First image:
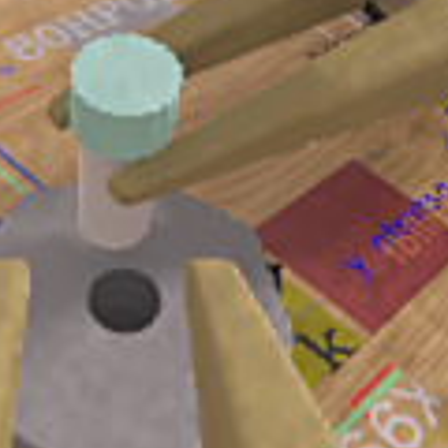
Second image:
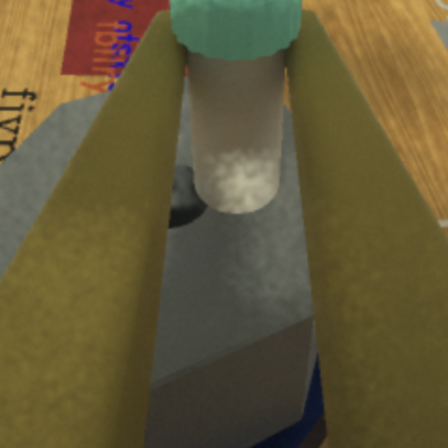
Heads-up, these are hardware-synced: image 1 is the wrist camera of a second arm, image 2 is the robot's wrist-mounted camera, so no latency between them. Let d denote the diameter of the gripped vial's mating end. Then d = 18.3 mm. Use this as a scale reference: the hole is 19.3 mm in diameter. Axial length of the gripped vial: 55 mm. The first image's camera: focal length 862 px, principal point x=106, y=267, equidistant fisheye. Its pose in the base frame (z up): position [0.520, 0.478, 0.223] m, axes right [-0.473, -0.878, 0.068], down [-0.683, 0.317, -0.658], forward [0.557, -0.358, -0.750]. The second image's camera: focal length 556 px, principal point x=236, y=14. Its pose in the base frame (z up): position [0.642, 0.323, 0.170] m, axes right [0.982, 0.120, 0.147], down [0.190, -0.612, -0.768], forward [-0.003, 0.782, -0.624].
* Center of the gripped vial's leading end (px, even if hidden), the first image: x=113, y=220
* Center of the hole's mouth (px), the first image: x=124, y=300
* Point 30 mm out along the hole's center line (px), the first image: x=131, y=238
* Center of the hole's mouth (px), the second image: x=170, y=194
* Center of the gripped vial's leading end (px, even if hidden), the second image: x=236, y=181
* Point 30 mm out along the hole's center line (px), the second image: x=161, y=95
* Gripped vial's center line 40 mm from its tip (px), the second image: x=236, y=24
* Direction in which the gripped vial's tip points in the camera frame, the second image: [0.00, 0.86, 0.52]
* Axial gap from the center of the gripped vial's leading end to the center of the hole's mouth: 12 mm
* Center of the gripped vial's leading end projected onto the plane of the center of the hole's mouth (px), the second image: x=236, y=217
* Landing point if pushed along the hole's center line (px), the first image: x=111, y=244
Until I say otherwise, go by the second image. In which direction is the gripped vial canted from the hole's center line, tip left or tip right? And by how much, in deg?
0°
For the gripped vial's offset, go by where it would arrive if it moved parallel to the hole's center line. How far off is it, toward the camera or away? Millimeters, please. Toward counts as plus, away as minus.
+8 mm
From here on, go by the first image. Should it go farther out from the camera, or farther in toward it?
Farther in toward the camera, 16 mm.
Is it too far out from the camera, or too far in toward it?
Too far out from the camera, 16 mm.
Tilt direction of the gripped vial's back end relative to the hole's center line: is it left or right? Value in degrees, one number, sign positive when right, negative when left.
0
